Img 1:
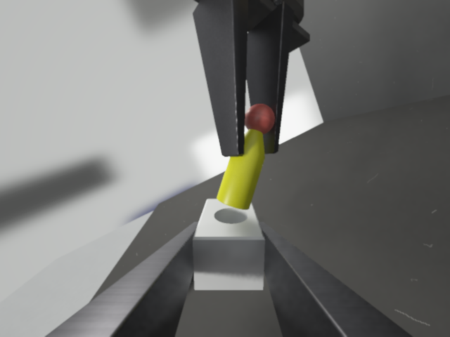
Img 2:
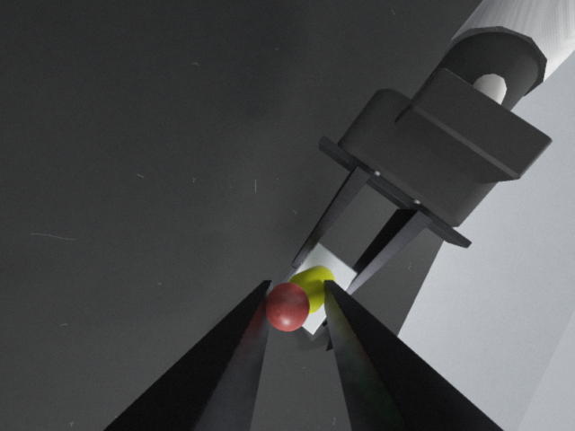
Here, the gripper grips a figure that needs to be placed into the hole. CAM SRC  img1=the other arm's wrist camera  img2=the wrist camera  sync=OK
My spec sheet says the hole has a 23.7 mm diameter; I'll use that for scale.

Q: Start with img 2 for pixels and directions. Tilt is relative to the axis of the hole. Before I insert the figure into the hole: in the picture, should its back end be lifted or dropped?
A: Dropped
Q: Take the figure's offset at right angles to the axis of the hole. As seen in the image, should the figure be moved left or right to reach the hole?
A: Left
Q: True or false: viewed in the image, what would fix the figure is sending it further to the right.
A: False
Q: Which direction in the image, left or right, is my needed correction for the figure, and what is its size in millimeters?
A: Left, 2.1 mm
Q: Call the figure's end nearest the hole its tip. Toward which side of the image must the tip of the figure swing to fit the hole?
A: Left
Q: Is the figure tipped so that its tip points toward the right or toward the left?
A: Its tip points toward the right.
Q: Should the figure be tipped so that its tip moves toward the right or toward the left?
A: Its tip should move toward the left.
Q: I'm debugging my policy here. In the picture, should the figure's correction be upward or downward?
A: Downward
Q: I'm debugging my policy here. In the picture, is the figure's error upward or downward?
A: Upward
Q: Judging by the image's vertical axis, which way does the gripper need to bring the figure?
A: Down
